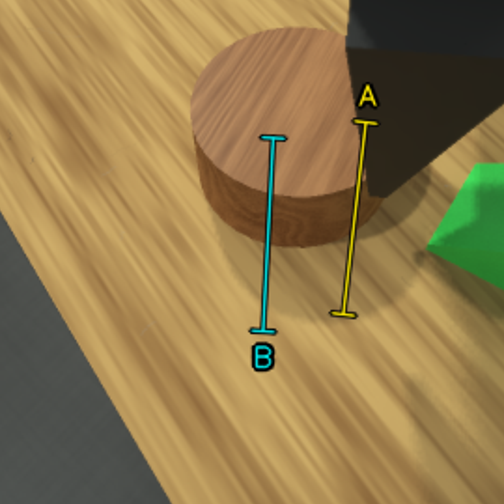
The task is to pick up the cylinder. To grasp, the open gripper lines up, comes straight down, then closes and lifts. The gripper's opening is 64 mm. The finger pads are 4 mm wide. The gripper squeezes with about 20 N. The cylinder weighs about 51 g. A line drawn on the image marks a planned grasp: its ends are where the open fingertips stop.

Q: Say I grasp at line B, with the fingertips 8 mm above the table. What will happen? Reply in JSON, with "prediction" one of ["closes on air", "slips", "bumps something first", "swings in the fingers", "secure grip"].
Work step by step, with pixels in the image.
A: Open fingertips: (263, 331) and (273, 138)
Way in: a finger hits the cylinder at (266, 93).
Answer: {"prediction": "bumps something first"}
